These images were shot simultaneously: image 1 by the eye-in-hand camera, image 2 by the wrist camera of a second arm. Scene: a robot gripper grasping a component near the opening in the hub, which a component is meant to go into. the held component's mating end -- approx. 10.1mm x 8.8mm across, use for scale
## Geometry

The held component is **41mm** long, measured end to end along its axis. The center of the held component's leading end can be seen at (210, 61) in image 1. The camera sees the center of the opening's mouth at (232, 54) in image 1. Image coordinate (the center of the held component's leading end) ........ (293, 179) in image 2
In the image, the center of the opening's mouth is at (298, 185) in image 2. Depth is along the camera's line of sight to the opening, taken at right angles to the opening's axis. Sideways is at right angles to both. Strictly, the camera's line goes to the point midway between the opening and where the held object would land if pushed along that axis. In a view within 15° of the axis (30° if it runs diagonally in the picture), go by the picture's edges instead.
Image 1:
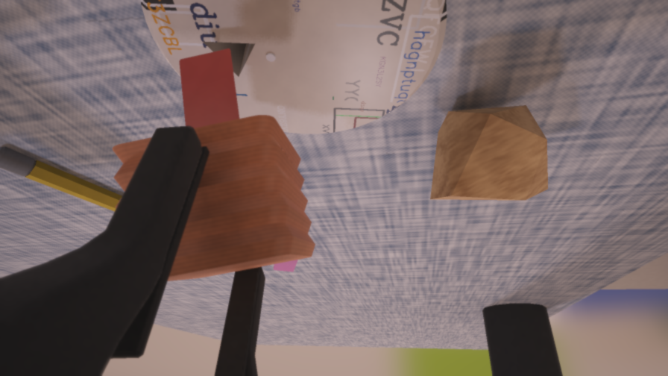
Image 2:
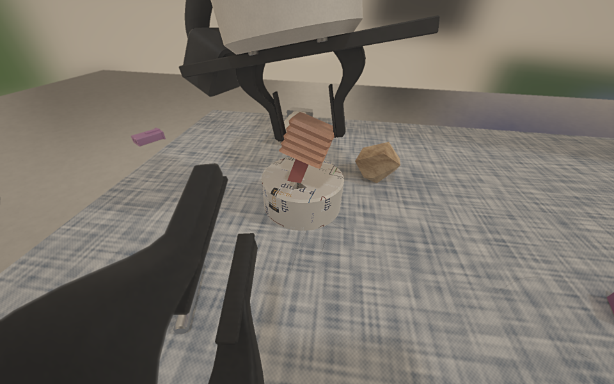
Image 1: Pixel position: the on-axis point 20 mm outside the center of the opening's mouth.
(213, 129)

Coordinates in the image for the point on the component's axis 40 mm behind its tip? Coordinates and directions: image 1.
(235, 264)

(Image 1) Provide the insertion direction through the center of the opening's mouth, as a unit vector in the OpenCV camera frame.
[0.04, -0.88, 0.48]

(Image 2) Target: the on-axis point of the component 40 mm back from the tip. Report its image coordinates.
(314, 123)

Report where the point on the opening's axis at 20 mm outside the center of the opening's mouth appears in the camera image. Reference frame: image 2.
(298, 160)

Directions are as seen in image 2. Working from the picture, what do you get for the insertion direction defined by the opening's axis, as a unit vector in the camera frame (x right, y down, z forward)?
[-0.03, 0.80, 0.61]

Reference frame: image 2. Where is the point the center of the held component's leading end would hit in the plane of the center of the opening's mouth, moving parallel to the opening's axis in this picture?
(293, 186)

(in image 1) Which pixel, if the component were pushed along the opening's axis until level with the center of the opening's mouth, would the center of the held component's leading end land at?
(216, 41)

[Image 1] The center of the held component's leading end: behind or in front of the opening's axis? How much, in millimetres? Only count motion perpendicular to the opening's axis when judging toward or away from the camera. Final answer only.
In front, 1.9 mm

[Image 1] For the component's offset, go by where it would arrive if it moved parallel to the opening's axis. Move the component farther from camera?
Yes

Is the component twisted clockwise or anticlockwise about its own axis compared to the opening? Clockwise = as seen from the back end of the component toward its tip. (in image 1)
Anticlockwise

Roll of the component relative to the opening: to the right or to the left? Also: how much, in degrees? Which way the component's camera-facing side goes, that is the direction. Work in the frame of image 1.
Left, 7 deg

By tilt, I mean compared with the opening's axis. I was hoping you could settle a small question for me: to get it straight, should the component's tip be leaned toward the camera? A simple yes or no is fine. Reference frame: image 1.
No

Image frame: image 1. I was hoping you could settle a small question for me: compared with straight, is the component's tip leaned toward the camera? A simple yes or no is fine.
Yes

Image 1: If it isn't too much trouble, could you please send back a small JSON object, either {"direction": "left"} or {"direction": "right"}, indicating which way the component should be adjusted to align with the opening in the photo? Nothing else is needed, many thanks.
{"direction": "right"}

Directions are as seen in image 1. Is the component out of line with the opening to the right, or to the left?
left
